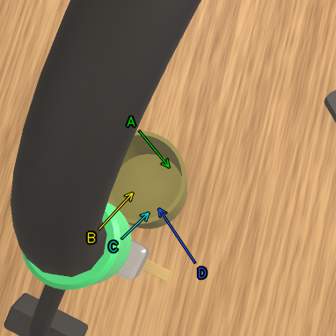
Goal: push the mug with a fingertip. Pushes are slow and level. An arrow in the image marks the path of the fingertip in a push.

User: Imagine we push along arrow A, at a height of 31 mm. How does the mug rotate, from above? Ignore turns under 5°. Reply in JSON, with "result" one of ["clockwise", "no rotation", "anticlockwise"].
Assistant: {"result": "clockwise"}
